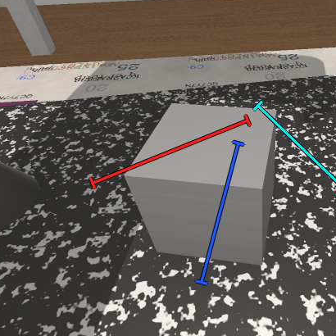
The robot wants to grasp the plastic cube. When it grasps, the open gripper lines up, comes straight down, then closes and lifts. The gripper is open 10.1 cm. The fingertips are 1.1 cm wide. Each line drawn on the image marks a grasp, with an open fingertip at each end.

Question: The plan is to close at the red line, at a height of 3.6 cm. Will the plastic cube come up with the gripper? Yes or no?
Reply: No
